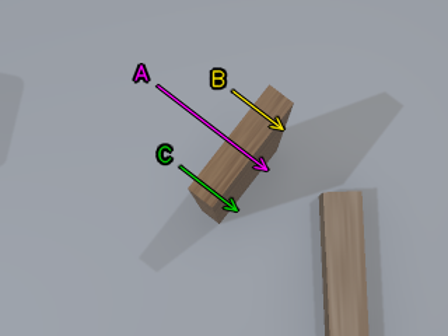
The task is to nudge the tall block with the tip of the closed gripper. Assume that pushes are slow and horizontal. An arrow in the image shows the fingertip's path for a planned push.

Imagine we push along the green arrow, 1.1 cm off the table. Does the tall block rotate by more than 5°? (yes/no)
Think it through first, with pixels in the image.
The push goes from (180, 166) to (236, 210).
In the image, it goes mostly right.
The center of mass is at (240, 166). Projected to the push's height, it's at (239, 178).
The push's line passes below the center of mass.
Pushing right, below the center of mass, turns it counterclockwise.
Answer: yes
